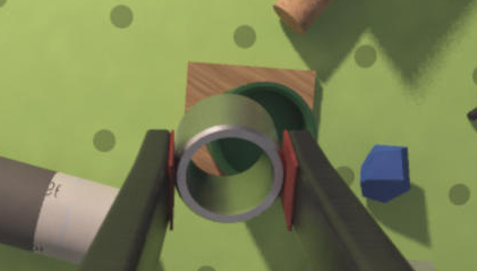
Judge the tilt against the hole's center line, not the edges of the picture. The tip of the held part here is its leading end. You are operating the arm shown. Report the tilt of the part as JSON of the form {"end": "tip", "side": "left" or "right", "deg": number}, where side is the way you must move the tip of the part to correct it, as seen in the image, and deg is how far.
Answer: {"end": "tip", "side": "left", "deg": 2.0}

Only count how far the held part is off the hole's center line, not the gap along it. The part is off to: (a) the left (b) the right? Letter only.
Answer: a

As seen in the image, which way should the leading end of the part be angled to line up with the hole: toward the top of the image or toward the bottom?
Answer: bottom
